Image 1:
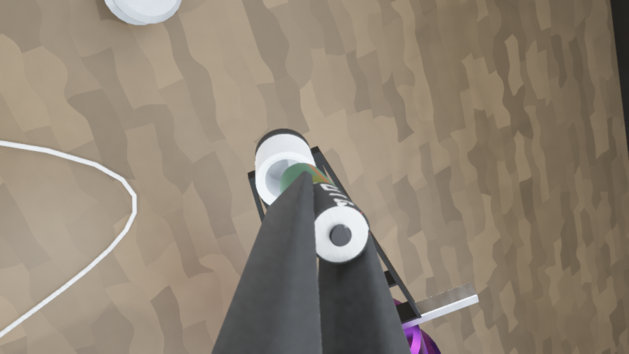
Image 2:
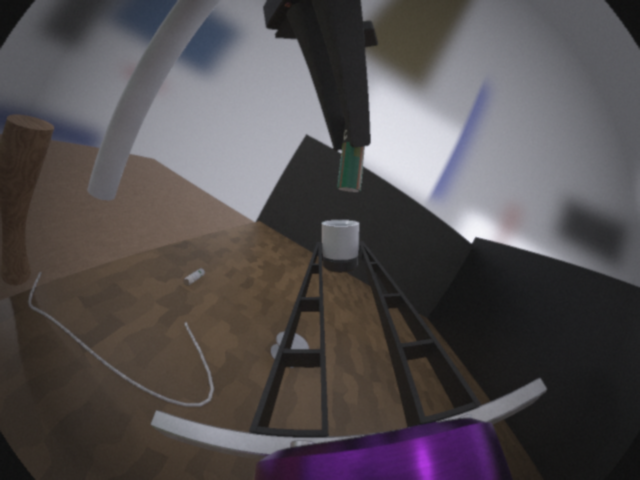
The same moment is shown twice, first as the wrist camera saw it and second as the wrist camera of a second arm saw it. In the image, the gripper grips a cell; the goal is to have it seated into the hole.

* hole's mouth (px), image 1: (287, 181)
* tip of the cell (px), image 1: (301, 184)
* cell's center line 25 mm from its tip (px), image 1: (317, 205)
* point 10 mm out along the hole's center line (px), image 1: (289, 193)
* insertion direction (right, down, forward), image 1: [-0.11, -0.39, 0.91]
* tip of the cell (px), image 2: (348, 189)
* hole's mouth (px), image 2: (340, 223)
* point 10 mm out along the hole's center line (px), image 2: (340, 206)
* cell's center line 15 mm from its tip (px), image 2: (351, 166)
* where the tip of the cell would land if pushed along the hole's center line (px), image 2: (348, 221)
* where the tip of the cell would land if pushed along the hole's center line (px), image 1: (296, 161)

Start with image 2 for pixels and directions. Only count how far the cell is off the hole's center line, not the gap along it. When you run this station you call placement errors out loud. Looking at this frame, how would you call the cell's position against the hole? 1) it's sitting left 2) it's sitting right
2

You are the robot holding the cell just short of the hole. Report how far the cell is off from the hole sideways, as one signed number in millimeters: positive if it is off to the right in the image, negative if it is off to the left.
+5 mm

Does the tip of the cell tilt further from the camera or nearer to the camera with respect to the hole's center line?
nearer

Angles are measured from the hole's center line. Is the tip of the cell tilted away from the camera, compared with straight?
No

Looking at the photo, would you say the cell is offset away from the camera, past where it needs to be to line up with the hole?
Yes

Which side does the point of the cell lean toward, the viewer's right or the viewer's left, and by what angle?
The viewer's left, 7°

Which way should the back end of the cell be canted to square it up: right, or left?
It should be canted left.
